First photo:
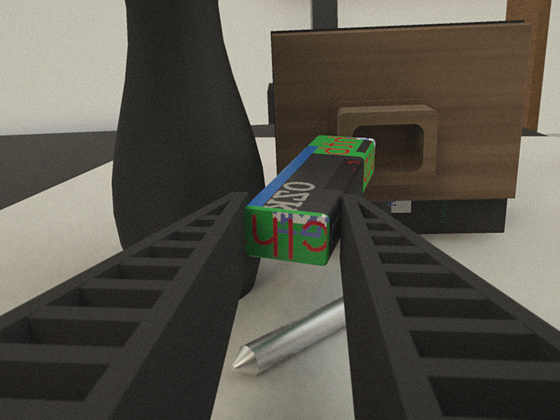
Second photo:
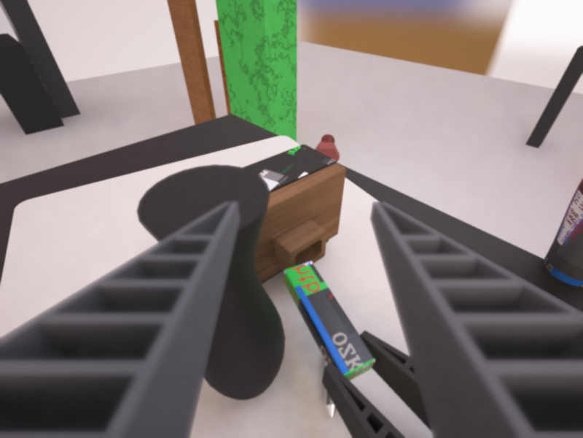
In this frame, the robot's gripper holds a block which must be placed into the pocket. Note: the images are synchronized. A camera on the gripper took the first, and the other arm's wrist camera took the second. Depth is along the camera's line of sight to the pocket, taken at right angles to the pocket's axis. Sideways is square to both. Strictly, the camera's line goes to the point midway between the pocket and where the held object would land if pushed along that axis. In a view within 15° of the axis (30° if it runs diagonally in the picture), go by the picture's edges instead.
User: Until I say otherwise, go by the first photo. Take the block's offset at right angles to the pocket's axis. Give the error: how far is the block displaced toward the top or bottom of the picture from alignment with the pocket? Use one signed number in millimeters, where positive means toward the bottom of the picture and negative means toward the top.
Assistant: +1.0 mm
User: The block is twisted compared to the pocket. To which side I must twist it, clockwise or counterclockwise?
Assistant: Counterclockwise
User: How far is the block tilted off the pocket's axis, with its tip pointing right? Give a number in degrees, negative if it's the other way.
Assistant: +14.4
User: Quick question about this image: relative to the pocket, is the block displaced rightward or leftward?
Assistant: It's displaced leftward.
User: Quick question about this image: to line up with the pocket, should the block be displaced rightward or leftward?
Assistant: It should be displaced rightward.
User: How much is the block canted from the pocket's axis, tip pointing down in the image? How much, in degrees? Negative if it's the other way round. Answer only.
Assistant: -4.0
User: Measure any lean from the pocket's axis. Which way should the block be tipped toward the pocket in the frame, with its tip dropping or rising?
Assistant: dropping
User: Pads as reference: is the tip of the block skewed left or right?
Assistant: right
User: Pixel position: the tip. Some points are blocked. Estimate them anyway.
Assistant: (345, 154)
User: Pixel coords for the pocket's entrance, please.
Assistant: (387, 149)
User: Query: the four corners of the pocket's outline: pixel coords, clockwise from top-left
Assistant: (352, 125), (424, 123), (422, 171), (352, 173)
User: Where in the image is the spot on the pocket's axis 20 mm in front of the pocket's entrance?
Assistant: (396, 161)
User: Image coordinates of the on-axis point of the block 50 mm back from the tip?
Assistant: (308, 204)
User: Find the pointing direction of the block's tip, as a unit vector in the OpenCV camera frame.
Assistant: [0.31, -0.36, 0.88]
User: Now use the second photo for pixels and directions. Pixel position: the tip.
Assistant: (297, 271)
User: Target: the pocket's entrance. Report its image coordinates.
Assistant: (308, 254)
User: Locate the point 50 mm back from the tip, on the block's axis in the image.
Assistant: (335, 336)
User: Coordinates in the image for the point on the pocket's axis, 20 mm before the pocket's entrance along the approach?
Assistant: (328, 271)
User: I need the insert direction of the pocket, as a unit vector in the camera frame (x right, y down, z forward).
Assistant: [-0.65, -0.49, 0.58]
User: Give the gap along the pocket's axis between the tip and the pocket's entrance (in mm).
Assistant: 5.8 mm
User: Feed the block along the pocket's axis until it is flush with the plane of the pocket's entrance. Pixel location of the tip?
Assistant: (291, 265)
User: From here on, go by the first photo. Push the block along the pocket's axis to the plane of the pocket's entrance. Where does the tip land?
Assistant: (344, 151)
